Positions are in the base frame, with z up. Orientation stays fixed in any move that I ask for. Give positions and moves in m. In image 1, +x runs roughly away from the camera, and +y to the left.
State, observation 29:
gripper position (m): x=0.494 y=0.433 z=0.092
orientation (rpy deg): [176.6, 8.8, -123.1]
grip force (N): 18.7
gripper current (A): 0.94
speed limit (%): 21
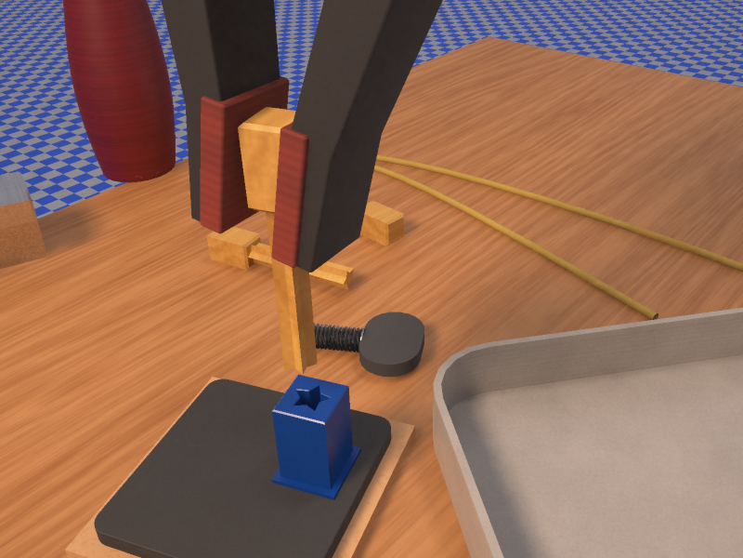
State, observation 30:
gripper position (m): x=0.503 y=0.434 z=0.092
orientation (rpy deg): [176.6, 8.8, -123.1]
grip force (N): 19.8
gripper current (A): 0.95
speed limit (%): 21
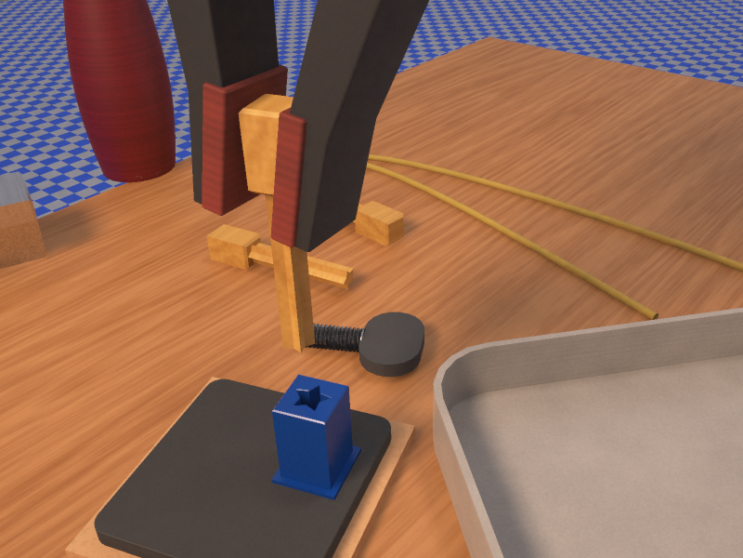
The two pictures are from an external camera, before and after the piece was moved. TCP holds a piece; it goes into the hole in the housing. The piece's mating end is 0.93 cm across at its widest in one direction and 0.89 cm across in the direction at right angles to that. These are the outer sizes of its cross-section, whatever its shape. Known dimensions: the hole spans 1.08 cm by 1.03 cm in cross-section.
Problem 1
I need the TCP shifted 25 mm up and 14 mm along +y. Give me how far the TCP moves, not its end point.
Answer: x=0.000 y=0.014 z=0.025
